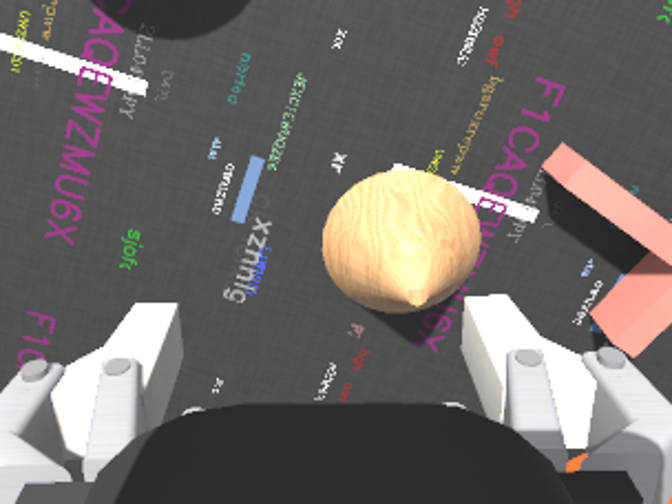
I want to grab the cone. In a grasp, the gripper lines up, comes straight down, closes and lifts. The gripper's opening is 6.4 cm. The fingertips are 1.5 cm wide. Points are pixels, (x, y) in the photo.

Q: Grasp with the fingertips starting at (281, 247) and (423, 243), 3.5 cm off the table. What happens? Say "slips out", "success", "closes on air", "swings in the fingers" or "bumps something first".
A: bumps something first
